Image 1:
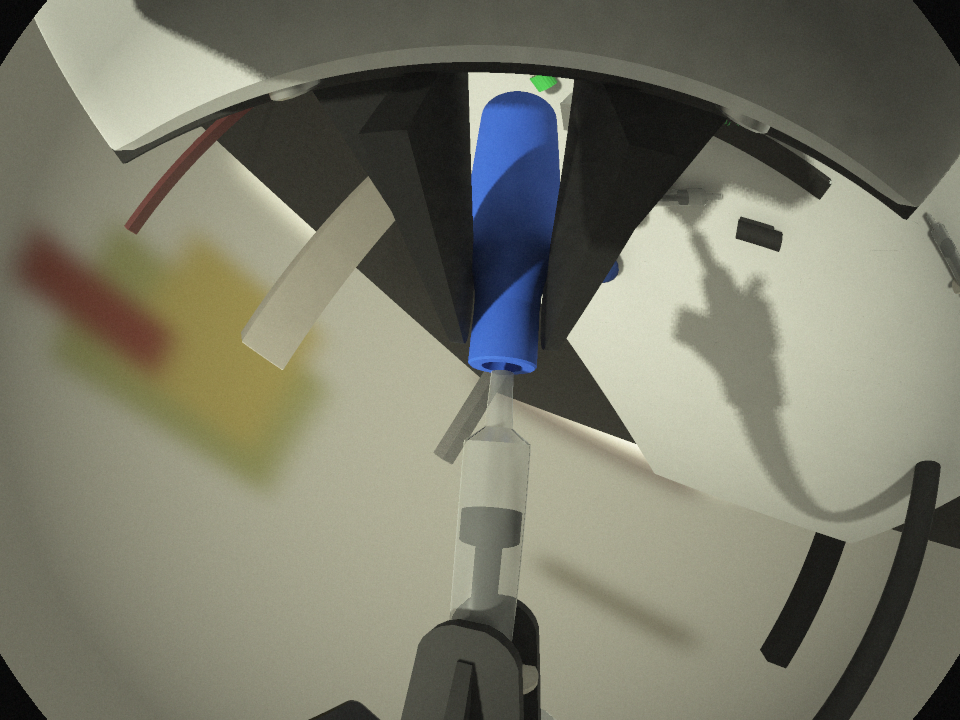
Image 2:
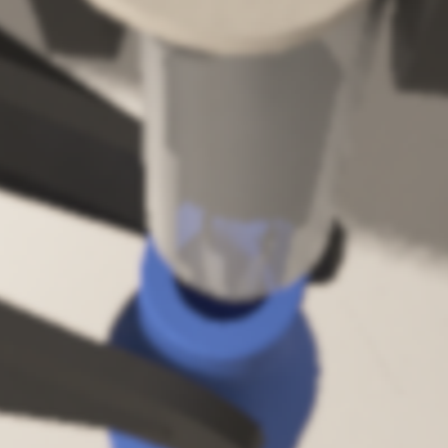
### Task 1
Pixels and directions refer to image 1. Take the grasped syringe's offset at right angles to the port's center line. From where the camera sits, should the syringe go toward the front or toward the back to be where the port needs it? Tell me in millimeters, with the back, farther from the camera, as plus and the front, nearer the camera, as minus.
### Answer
-0.8 mm
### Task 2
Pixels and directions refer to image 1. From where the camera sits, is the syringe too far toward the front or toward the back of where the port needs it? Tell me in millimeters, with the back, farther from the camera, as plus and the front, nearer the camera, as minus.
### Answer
+0.8 mm
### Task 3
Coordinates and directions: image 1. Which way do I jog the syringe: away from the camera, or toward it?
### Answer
toward
